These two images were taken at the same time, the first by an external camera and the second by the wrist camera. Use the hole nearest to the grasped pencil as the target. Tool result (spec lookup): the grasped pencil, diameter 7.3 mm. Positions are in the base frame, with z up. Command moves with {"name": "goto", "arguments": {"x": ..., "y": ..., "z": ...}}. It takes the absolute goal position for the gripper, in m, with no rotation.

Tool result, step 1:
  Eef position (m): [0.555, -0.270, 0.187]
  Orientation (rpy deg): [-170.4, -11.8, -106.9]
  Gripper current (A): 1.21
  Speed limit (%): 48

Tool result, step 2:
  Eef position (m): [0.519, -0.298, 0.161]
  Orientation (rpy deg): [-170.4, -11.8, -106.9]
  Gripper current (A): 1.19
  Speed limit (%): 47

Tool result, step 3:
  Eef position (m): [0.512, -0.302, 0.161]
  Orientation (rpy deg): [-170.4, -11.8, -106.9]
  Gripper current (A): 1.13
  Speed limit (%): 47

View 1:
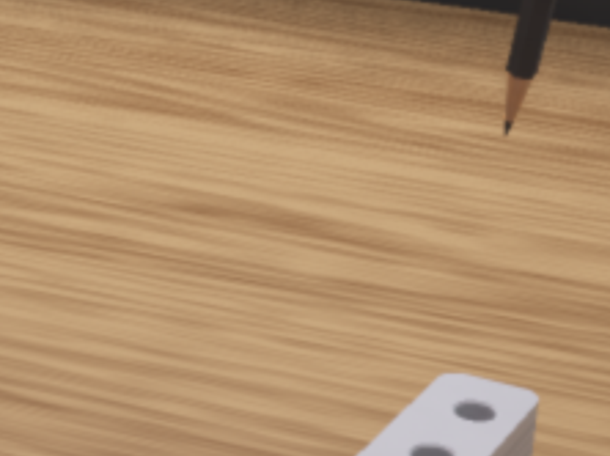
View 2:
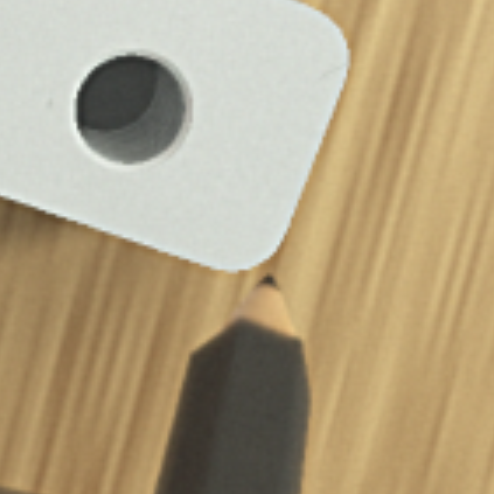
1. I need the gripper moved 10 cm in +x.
{"name": "goto", "arguments": {"x": 0.612, "y": -0.302, "z": 0.161}}

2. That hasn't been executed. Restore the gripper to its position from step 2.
{"name": "goto", "arguments": {"x": 0.519, "y": -0.298, "z": 0.161}}
